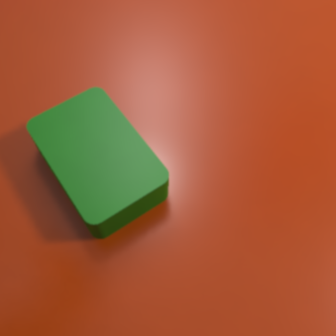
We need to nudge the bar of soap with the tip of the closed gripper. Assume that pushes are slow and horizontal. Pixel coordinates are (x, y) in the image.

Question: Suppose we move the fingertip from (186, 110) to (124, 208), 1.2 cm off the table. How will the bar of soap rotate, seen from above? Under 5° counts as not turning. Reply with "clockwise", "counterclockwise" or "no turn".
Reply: clockwise
